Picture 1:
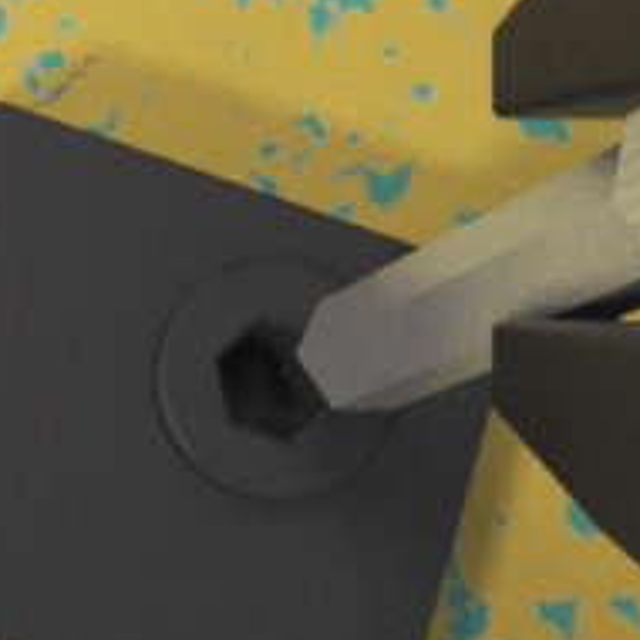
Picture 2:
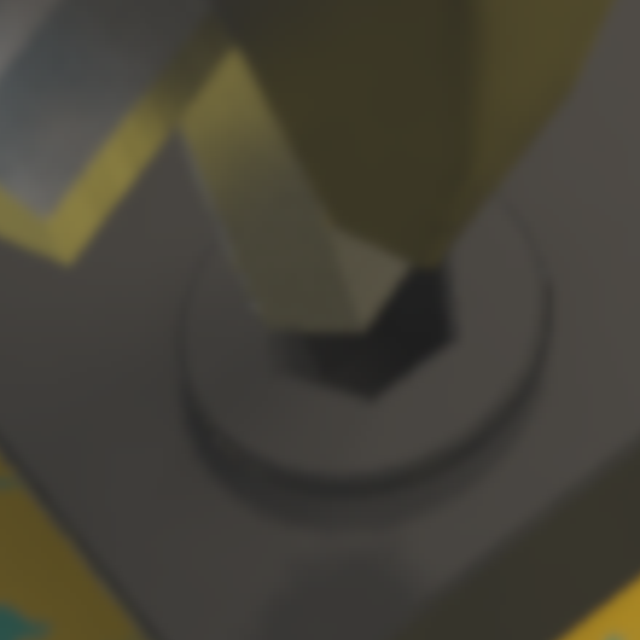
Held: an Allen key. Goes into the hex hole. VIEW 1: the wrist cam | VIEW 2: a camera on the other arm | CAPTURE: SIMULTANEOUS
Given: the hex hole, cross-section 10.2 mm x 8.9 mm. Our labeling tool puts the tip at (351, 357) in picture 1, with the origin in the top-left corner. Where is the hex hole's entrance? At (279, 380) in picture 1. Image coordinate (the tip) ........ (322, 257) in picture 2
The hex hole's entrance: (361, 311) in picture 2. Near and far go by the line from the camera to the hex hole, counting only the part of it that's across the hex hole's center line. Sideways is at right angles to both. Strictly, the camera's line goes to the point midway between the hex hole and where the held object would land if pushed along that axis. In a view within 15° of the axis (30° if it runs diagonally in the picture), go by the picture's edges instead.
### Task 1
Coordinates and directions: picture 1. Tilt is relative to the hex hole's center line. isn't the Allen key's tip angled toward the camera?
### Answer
yes

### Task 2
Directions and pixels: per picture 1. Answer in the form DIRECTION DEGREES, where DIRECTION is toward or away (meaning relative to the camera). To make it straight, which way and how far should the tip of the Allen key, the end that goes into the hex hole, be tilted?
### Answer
away 4.7

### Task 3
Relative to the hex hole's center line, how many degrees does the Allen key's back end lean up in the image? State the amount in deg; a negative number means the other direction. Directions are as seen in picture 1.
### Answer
9.3

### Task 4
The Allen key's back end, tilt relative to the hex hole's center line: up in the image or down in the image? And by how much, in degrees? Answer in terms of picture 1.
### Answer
9.3° up

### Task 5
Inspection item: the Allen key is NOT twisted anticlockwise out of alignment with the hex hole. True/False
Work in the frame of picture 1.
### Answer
False

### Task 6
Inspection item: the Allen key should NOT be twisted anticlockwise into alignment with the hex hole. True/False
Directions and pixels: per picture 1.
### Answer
True

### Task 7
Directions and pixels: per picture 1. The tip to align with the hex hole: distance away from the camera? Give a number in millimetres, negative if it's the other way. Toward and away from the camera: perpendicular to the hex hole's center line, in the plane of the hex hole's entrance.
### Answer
-1.5

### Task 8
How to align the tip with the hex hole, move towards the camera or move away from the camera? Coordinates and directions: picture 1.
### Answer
towards

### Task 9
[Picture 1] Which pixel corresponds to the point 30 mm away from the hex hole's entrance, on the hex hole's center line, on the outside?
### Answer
(477, 353)

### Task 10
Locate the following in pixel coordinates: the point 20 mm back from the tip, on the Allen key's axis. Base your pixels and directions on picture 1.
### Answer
(505, 286)

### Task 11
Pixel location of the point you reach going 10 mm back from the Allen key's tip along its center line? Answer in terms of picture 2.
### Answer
(298, 187)

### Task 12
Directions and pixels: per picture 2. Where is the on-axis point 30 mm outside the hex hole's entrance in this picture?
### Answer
(222, 23)

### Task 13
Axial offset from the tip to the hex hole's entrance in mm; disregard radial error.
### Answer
9.7 mm

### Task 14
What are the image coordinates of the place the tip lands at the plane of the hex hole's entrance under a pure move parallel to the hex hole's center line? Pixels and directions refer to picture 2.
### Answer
(363, 341)

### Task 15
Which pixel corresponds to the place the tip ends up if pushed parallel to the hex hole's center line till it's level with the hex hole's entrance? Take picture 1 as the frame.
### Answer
(294, 365)

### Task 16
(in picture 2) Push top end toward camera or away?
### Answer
away
